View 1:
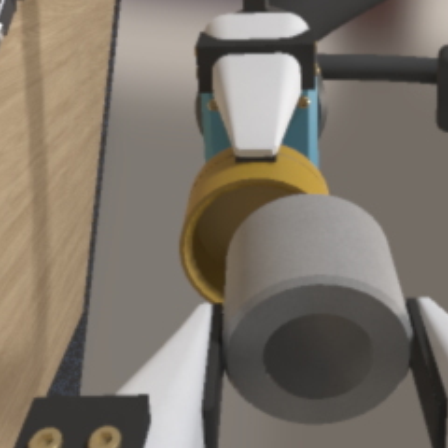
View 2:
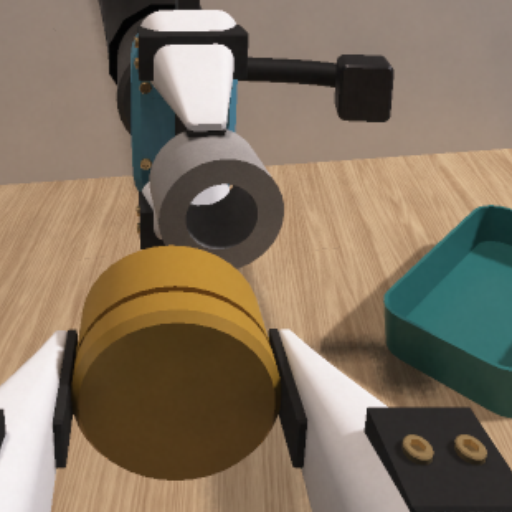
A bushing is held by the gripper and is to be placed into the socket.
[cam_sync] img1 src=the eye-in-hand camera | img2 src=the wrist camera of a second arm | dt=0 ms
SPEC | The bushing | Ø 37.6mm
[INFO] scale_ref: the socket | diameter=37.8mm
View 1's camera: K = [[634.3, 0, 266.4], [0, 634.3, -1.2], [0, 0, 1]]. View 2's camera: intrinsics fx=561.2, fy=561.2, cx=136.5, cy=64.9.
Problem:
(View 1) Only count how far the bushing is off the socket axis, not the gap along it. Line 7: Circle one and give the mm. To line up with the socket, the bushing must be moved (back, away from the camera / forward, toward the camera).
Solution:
Back, away from the camera, 16 mm

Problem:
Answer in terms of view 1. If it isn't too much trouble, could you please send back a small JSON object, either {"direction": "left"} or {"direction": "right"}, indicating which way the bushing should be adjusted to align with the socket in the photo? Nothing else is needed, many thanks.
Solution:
{"direction": "left"}

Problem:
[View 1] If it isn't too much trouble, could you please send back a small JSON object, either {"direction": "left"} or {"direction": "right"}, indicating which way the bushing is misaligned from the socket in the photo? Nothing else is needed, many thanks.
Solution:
{"direction": "right"}

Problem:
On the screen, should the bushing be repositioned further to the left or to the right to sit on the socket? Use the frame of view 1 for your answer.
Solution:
It should be repositioned further to the left.

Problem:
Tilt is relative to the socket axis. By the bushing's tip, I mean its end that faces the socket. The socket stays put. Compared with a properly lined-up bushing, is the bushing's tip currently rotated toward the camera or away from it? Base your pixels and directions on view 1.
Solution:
The tip is rotated 6° toward the camera.

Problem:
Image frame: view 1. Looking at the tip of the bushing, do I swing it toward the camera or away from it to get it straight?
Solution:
Away
